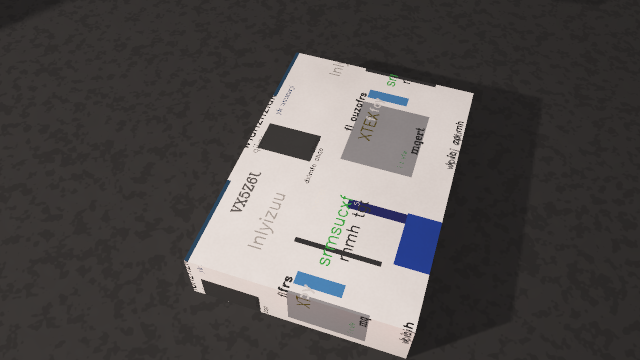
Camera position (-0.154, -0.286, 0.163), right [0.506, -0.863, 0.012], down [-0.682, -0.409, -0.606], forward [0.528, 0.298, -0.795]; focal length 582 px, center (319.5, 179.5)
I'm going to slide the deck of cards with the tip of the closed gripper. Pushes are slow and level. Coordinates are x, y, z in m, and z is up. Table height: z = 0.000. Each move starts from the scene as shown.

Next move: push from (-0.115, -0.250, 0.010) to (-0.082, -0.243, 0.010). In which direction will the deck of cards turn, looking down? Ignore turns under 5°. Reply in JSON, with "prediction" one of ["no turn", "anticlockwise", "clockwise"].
{"prediction": "no turn"}

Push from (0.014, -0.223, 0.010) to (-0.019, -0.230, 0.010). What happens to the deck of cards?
It slides along with almost no turn.

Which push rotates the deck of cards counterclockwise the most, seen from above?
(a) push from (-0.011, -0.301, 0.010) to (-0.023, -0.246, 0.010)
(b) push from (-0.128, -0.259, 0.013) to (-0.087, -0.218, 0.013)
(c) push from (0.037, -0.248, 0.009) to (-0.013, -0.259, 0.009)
(a)

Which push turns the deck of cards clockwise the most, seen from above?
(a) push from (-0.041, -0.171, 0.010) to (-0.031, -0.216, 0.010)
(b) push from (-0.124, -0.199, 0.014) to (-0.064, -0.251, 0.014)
(a)

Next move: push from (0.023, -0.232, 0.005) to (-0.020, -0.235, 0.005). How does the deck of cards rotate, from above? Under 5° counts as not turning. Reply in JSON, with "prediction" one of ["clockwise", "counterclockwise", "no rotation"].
{"prediction": "no rotation"}

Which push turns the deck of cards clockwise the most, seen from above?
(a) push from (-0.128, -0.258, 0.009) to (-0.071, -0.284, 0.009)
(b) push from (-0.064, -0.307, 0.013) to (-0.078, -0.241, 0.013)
(b)
